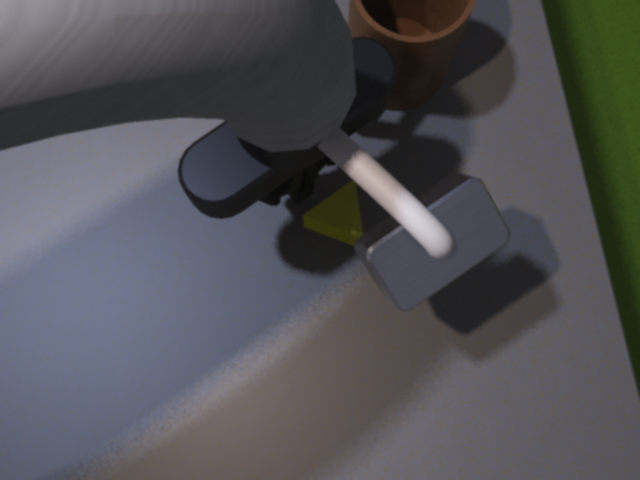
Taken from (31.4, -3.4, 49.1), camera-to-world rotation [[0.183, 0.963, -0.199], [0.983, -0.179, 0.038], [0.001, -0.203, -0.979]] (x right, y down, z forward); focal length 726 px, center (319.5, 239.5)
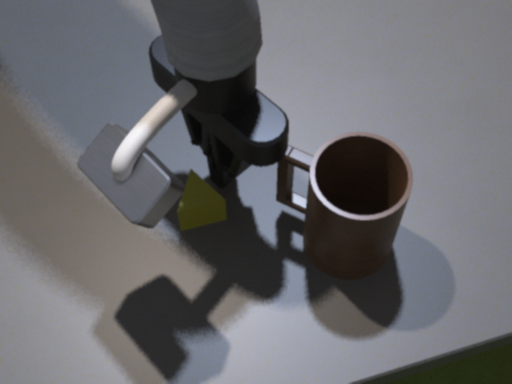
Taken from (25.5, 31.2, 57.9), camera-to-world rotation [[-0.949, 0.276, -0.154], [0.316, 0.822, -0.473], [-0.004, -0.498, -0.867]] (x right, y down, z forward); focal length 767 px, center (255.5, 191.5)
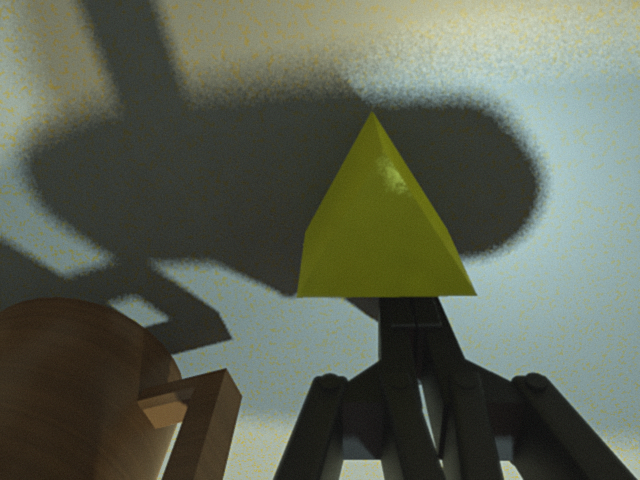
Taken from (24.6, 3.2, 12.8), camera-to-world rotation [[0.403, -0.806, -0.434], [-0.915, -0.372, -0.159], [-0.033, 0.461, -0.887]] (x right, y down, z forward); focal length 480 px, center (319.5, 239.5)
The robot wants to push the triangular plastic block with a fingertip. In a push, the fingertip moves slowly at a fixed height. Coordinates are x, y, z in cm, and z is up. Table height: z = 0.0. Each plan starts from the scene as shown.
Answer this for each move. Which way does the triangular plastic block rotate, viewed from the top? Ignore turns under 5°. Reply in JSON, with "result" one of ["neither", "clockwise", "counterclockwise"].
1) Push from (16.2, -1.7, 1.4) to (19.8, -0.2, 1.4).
{"result": "neither"}
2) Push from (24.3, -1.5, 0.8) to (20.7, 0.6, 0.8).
{"result": "counterclockwise"}
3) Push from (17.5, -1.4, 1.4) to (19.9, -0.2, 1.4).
{"result": "neither"}
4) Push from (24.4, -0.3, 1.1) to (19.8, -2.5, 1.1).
{"result": "clockwise"}
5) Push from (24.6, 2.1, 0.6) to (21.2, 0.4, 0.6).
{"result": "neither"}
